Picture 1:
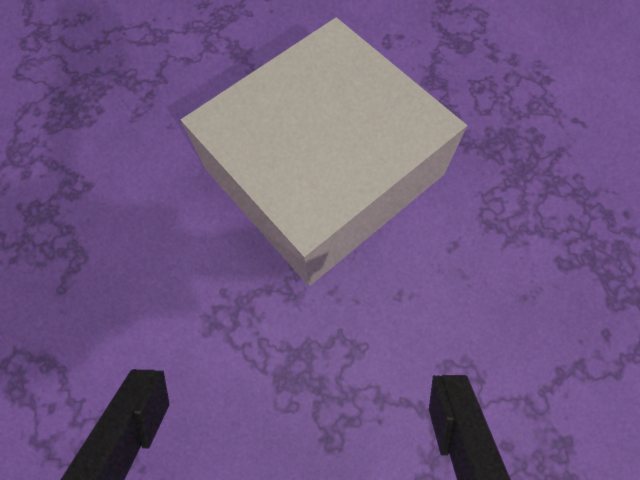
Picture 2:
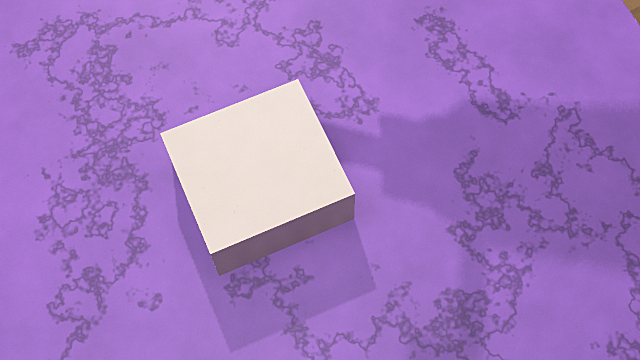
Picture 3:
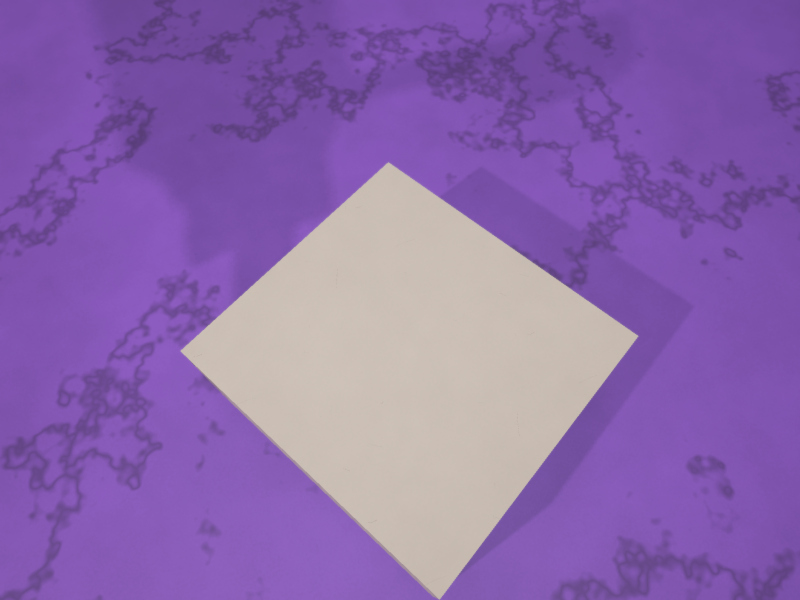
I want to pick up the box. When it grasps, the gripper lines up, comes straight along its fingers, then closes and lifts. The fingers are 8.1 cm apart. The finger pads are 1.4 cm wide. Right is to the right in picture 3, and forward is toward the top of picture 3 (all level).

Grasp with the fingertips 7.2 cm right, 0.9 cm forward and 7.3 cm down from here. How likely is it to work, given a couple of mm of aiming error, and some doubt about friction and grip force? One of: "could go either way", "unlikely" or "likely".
unlikely
